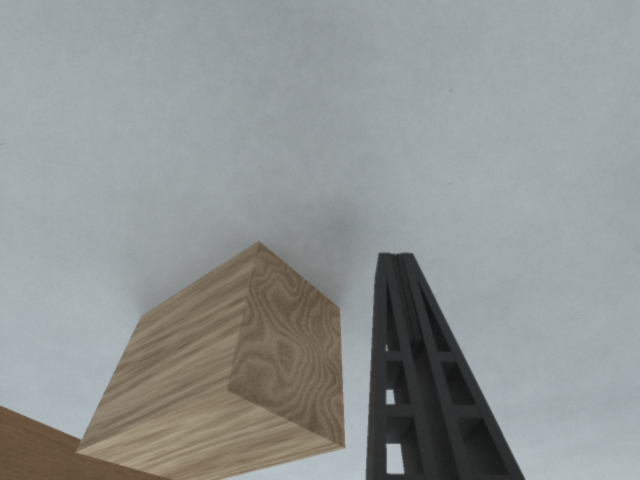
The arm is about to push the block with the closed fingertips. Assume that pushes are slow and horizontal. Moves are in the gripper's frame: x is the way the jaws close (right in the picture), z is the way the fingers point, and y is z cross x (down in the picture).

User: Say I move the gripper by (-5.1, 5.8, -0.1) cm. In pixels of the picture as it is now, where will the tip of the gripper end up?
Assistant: (232, 372)

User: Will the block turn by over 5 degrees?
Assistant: No
